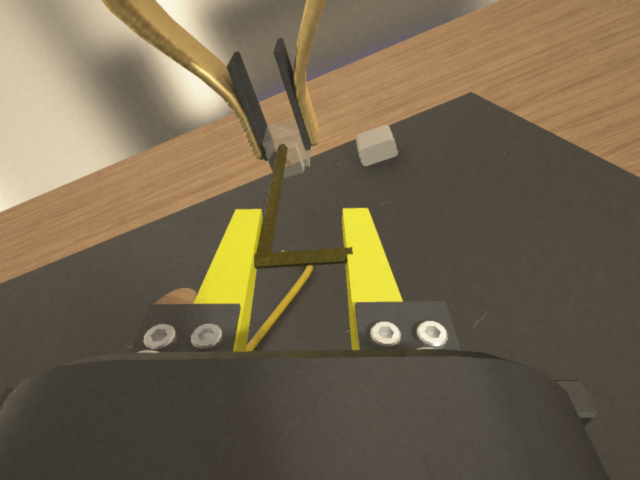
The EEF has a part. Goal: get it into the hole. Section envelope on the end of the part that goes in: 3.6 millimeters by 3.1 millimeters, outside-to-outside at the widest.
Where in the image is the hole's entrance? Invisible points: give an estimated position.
(285, 163)

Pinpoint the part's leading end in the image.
(282, 148)

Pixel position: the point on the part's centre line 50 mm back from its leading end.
(266, 238)

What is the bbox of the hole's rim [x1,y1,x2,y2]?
[279, 158, 290, 168]

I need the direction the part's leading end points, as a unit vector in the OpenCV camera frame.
[0.01, -0.62, 0.78]

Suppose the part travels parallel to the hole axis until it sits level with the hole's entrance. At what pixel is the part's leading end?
(283, 145)

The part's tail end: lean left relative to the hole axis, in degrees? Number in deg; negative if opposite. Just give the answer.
0.0

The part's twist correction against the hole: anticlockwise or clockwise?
The twist correction is anticlockwise.

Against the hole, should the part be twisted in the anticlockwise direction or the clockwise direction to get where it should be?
anticlockwise

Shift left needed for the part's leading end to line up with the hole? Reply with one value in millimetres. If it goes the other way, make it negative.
-1.7

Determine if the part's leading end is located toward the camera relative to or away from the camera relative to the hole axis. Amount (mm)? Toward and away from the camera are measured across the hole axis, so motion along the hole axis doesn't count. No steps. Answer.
toward, 6.6 mm

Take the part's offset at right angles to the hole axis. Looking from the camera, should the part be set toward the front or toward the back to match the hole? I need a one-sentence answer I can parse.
It should be set toward the back.
